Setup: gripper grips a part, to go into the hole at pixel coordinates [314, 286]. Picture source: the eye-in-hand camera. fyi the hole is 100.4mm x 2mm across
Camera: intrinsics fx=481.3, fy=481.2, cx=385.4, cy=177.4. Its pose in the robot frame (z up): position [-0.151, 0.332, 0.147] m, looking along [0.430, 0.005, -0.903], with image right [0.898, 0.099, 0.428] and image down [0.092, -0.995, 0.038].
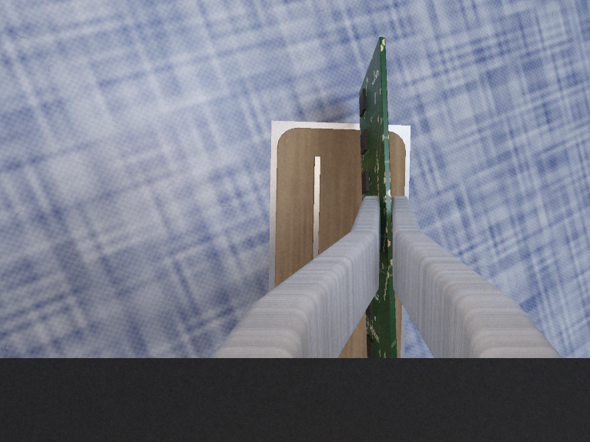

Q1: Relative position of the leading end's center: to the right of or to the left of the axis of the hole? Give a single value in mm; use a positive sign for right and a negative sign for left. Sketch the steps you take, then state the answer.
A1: Leading end at (364, 223), hole at (314, 286)
Gap along the axis ≈ 7.0 mm
Pushed straight in, it lands at (363, 220)
Its miss has a component of 48.4 px right
Scale that way ≈ 2.58 px/mm
Offset = 48.4 / 2.58 = 18.8 mm
Answer: 18.8

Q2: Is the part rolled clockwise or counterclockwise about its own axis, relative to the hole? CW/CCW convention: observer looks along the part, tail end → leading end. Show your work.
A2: Across its leading end, its midline runs from (361, 100) to (368, 352)
Matched to the hole, that would run from (365, 100) to (363, 353)
So it's rolled about 2° counterclockwise
Answer: Counterclockwise

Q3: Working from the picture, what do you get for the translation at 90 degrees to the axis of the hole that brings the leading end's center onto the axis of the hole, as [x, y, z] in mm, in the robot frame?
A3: [-15.1, -26.9, -5.4]

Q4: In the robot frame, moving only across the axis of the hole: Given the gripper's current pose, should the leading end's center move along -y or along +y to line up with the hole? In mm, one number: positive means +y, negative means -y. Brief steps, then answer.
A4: Move right ≈ -18.7 mm, along [0.95, 0.10, 0.30]
Move toward the bottom of the picture ≈ 25.1 mm, along [0.11, -0.99, 0.01]
y: -18.7 × 0.1 + 25.1 × -0.99 = -26.7 mm
Answer: -26.7

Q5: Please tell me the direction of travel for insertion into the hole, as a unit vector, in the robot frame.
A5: [0.30, 0.02, -0.96]

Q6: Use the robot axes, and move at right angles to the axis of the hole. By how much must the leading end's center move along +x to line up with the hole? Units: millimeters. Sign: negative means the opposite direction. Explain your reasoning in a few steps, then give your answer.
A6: Move right ≈ -18.7 mm, along [0.95, 0.10, 0.30]
Move toward the bottom of the picture ≈ 25.1 mm, along [0.11, -0.99, 0.01]
x: -18.7 × 0.95 + 25.1 × 0.11 = -15.0 mm
Answer: -15.0

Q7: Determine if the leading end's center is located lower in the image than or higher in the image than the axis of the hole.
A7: Higher

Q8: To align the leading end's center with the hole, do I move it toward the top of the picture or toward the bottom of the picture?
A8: Down

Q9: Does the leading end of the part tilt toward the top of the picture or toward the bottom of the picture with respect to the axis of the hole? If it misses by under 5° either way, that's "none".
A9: Down

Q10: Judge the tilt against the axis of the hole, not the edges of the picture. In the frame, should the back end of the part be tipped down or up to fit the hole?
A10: down

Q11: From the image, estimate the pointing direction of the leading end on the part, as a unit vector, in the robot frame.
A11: [0.29, -0.11, -0.95]

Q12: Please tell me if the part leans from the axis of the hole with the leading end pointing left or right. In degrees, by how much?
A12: Left, 1°
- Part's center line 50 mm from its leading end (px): (385, 221)
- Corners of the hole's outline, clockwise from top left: (314, 162), (320, 162), (315, 408), (309, 408)
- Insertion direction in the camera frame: [-0.14, -0.03, 0.99]
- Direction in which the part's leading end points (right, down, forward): [-0.16, 0.10, 0.98]
